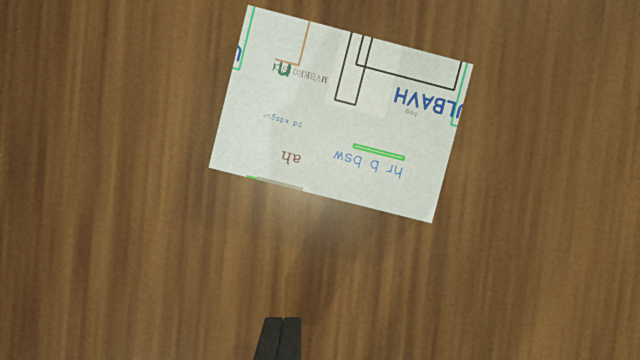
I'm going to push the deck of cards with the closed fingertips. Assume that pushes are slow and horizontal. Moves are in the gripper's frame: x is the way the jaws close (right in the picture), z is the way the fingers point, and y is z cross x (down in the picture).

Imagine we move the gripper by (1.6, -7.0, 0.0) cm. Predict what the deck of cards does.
It slides along with almost no turn.
